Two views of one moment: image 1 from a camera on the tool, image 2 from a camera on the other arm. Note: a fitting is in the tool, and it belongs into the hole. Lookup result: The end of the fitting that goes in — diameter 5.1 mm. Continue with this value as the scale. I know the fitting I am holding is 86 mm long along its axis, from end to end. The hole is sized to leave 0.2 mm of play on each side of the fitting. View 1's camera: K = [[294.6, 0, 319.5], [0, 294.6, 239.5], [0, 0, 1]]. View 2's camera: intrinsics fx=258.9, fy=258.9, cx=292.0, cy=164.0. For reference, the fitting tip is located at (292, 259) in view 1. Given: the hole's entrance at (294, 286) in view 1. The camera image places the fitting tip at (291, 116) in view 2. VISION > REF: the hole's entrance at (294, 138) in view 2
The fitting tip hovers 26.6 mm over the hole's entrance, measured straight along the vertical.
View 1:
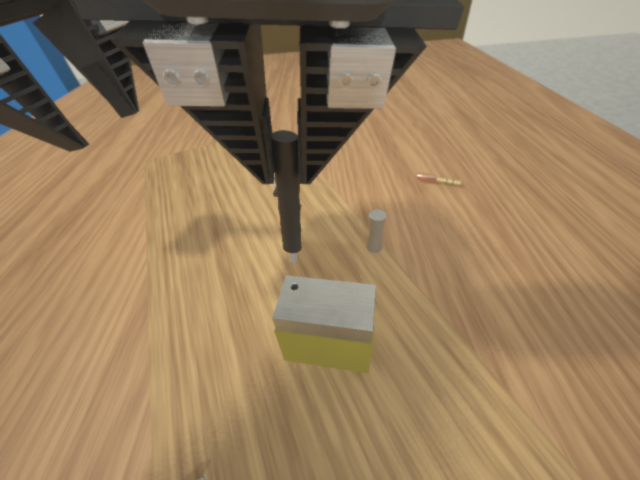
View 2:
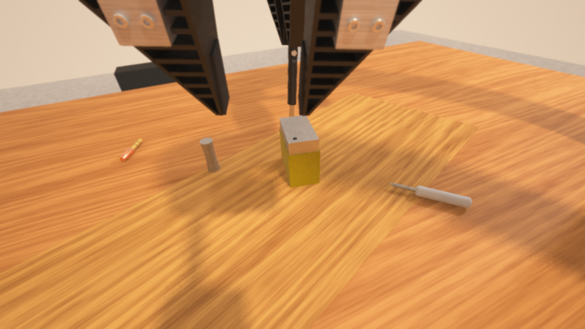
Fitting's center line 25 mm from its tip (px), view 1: (291, 233)
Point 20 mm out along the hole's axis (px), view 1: (290, 268)
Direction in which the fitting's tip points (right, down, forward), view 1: [-0.03, 0.63, 0.78]
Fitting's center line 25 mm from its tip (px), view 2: (292, 91)
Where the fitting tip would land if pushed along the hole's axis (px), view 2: (292, 137)
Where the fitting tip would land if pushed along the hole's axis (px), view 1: (297, 284)
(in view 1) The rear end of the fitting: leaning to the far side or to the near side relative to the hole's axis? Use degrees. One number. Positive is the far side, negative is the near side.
-7
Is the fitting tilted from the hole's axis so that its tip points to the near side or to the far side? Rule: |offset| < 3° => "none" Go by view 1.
Far side
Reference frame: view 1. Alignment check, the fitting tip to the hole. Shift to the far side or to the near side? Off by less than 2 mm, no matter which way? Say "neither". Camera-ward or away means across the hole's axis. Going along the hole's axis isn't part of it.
neither
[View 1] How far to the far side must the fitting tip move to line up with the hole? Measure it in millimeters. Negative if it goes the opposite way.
-1
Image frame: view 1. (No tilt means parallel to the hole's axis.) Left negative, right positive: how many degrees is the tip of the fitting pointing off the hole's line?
-4°
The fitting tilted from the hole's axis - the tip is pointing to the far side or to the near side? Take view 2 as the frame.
Near side
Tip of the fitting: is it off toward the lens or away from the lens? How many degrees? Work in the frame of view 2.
Toward the lens, 7°
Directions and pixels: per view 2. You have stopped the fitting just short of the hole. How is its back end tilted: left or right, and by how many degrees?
Right, 4°
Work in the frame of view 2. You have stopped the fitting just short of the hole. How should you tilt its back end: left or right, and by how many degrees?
Left, 4°
